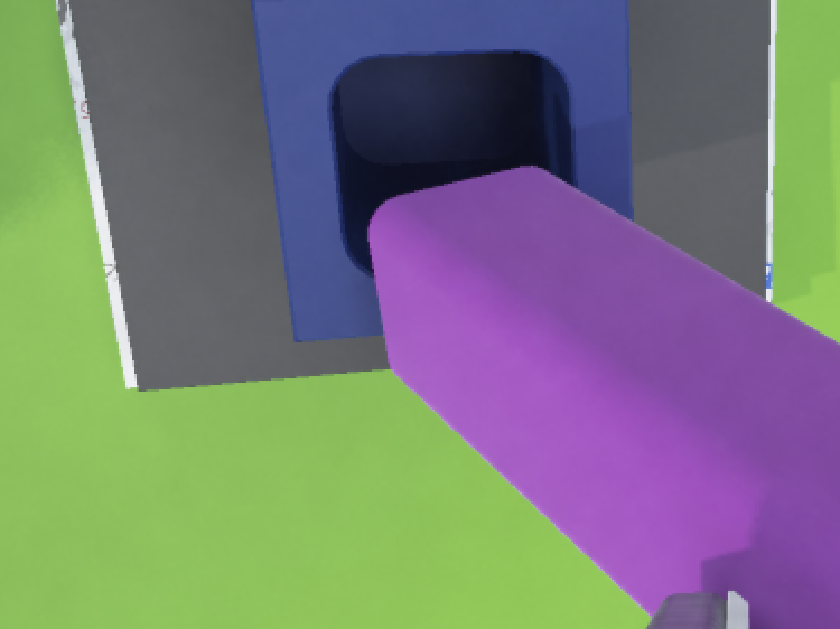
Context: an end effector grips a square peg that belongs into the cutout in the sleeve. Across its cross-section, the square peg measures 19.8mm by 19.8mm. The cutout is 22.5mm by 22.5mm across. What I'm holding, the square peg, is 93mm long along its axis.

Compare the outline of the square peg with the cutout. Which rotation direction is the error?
Counterclockwise
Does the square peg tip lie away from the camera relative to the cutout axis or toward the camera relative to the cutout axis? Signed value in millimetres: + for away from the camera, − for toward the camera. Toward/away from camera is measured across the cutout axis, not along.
9.6
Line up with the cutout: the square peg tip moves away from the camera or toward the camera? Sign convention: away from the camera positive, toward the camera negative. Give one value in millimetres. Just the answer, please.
-9.6
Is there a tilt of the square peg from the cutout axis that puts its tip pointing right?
no
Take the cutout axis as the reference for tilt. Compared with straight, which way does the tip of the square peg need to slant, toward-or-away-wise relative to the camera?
Away from the camera
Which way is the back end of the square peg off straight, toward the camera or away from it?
Away from the camera, by 2.4°.
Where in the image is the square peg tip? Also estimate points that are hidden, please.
(469, 271)
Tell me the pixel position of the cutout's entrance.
(458, 168)
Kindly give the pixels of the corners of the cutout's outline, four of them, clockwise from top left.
(326, 60), (568, 50), (577, 266), (350, 283)
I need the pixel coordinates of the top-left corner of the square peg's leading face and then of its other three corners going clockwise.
(372, 209), (539, 170), (556, 327), (398, 373)
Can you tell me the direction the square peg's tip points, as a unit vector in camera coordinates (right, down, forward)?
[-0.58, -0.36, 0.73]
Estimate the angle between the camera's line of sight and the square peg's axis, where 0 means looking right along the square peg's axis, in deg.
30.7°
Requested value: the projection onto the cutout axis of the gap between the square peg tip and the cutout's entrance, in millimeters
3.2 mm
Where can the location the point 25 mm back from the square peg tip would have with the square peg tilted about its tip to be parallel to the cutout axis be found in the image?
(491, 378)
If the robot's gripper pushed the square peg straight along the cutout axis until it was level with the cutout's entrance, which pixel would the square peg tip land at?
(466, 259)
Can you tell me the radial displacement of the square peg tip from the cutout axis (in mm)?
9.7 mm
